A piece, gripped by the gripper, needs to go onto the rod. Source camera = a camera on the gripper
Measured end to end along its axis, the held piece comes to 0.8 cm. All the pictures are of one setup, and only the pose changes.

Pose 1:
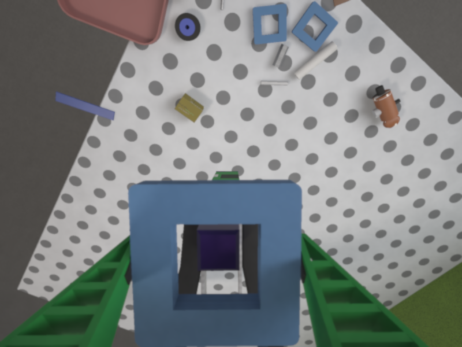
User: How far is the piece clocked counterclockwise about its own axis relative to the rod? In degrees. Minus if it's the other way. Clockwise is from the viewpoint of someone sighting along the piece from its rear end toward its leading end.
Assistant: 0.0

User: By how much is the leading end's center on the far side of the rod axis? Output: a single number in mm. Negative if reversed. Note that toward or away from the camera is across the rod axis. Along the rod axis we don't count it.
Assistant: 0.0

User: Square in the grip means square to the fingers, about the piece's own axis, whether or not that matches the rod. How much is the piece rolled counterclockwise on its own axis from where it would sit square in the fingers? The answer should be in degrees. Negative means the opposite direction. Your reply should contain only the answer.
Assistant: 0.0
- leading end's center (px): (217, 255)
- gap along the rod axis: 2.8 mm

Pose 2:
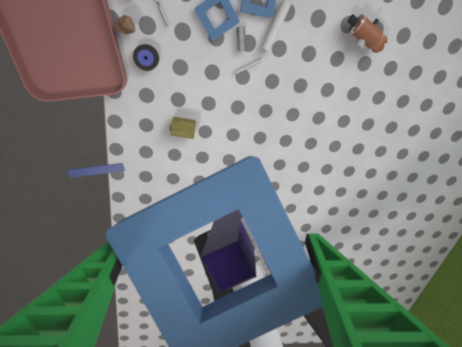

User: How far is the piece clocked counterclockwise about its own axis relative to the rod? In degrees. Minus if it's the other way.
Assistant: 0.2

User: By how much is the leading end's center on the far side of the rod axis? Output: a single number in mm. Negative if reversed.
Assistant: -5.5

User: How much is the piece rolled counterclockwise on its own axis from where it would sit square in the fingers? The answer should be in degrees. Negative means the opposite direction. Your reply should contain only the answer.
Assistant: 26.3
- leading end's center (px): (219, 255)
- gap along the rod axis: 2.4 mm

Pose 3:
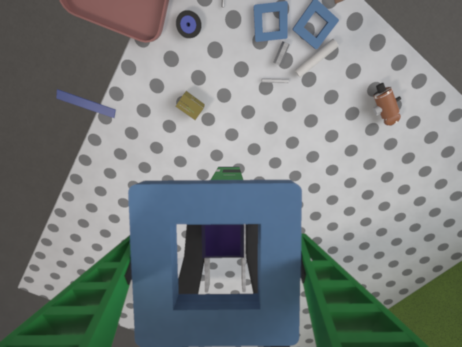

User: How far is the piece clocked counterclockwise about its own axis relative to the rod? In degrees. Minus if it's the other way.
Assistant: 0.0

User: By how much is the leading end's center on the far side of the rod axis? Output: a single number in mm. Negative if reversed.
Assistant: 4.4

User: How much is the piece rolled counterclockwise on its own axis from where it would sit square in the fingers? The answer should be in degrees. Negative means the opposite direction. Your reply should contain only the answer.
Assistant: 0.0
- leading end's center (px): (217, 255)
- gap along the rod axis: 3.4 mm

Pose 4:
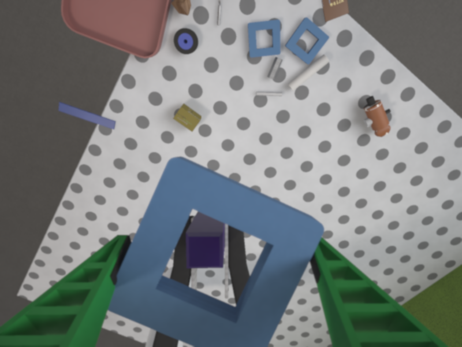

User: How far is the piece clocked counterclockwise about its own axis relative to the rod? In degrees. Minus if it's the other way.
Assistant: -25.2

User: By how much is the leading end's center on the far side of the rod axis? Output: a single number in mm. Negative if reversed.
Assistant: -6.1

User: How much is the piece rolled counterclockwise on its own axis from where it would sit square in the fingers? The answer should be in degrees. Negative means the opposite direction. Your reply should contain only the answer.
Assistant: -25.2
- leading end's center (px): (215, 255)
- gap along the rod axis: 16.2 mm

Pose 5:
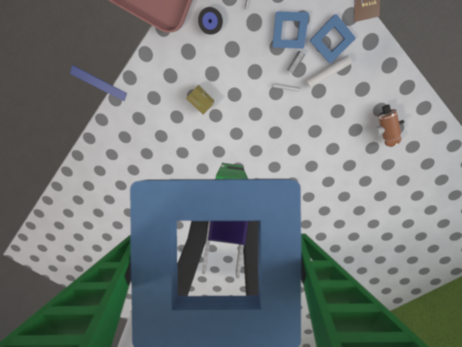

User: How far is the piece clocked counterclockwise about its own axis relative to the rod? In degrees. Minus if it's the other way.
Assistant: 8.0

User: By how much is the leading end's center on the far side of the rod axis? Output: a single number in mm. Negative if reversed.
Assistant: 5.6

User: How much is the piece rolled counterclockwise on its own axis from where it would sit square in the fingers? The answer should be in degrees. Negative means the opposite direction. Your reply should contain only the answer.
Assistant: 0.0
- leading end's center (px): (217, 255)
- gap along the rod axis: 14.0 mm

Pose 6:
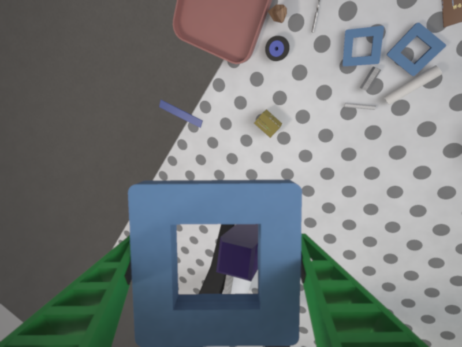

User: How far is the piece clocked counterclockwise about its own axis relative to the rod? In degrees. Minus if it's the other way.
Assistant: 7.3

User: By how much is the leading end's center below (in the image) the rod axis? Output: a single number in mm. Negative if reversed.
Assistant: -7.2

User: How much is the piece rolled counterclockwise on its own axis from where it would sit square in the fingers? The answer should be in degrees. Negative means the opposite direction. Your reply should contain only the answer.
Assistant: 0.0
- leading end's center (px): (217, 255)
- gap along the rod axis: 16.1 mm

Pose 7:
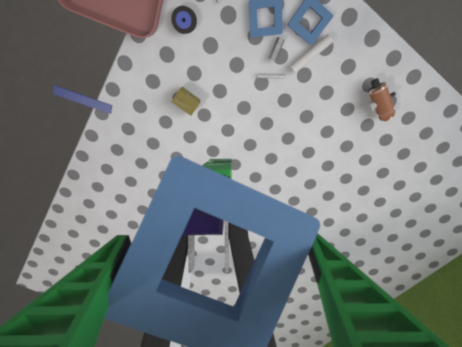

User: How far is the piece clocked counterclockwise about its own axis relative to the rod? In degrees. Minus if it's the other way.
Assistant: -25.6

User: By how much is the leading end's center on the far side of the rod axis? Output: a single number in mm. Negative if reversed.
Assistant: 9.3

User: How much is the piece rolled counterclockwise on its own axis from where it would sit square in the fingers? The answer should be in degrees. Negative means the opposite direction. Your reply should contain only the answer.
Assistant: -25.3
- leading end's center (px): (214, 255)
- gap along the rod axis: 7.3 mm
